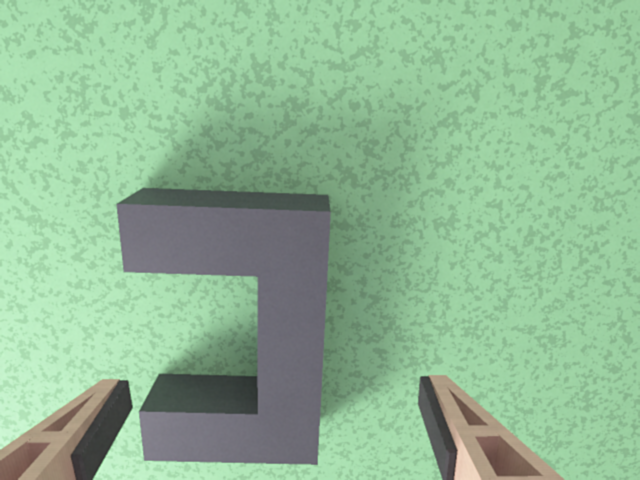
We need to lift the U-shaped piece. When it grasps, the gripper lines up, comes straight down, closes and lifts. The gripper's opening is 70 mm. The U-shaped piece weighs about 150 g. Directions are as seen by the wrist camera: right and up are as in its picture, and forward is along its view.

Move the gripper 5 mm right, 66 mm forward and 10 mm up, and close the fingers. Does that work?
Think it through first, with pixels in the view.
Open fingertips: (214, 310) and (394, 308)
Their height above the table: 30 mm
Way in: clear.
Between the pads: nothing. They close 3 mm short of it.
Answer: No
